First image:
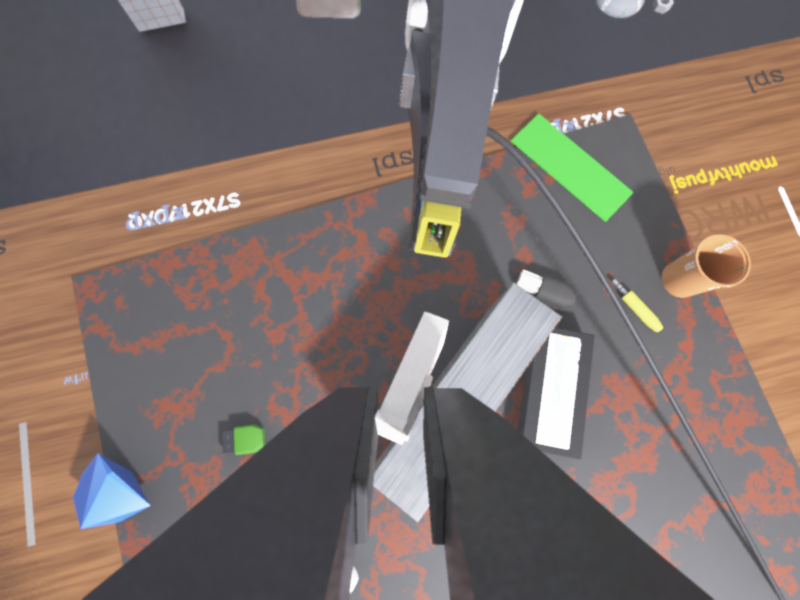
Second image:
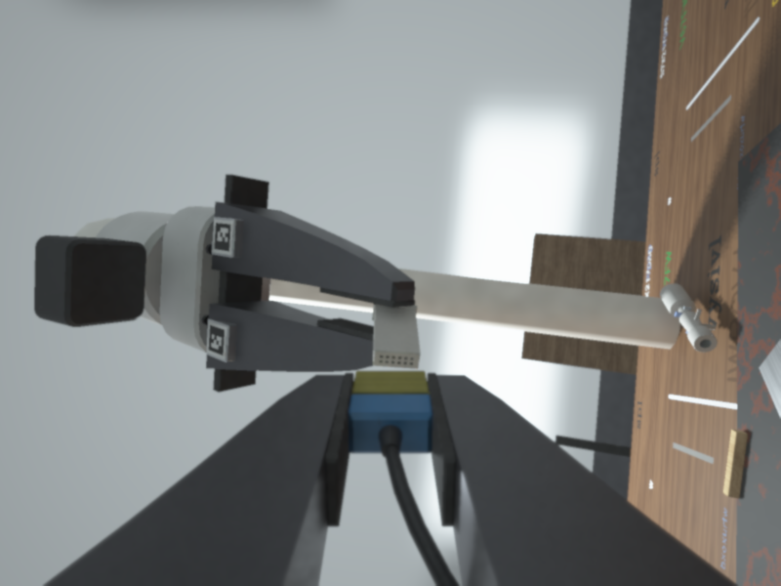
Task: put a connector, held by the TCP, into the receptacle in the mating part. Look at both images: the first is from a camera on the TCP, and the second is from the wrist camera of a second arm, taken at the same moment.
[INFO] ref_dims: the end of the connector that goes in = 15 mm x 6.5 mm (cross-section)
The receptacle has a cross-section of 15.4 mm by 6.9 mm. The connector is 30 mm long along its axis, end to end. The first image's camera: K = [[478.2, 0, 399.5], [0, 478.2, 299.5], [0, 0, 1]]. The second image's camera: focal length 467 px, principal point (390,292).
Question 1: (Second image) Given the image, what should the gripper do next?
Swing the connector's rear end 16° farther from the camera, pivoting on its leading end. Twist it 6° clockwise, as seen from its rear end. Shift the connector 1.9 mm left and 2.8 mm closer to the camera. Then guide it straight in.

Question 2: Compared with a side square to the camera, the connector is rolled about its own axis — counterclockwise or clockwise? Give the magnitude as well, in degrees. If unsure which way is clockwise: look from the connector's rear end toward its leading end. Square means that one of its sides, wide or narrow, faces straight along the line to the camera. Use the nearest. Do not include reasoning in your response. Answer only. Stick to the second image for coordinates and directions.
8° counterclockwise
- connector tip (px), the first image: (434,327)
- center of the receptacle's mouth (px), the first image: (435,238)
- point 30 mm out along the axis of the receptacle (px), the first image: (424,334)
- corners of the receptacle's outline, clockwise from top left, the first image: (428,221), (452,225), (442,253), (420,250)
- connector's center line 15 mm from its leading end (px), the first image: (413,377)
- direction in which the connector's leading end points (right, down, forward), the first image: [0.40, -0.81, 0.43]
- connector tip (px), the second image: (396,360)
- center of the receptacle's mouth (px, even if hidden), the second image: (390,388)
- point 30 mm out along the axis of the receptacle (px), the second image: (390,348)
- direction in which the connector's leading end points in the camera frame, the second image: [0.01, 0.49, -0.87]
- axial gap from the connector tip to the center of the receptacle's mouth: 26.7 mm
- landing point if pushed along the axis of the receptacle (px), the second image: (397,397)
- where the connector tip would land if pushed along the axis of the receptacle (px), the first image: (444,243)
